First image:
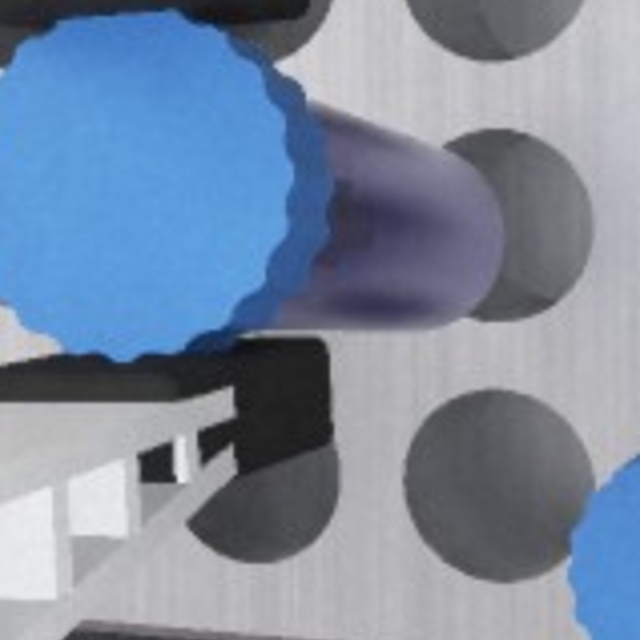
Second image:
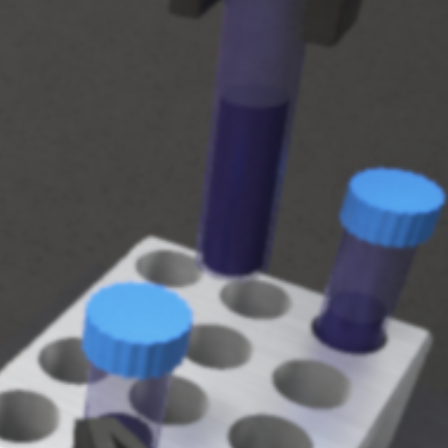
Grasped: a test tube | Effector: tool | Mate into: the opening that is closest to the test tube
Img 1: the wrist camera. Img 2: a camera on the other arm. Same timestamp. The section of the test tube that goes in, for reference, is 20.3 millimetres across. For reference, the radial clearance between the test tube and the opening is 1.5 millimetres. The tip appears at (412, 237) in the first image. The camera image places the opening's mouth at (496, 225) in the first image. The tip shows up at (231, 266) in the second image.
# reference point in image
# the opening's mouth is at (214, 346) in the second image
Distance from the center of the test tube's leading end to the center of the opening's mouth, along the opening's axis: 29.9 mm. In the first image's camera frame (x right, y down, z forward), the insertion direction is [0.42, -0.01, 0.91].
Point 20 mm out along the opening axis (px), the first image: (452, 232)
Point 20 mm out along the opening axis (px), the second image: (226, 291)
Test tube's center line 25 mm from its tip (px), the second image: (243, 183)
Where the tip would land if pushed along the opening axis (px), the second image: (212, 349)
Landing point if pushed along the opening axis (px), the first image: (480, 227)
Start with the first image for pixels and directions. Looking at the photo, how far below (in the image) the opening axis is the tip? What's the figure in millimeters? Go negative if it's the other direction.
0.2
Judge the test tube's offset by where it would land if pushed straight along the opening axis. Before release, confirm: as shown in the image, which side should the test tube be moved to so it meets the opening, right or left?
Right
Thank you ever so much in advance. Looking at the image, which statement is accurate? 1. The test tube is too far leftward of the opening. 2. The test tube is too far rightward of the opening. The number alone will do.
1
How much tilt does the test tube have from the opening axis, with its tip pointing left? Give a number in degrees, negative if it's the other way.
2
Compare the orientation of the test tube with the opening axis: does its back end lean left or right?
Right
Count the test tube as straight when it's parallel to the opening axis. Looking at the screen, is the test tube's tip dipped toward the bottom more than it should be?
Yes
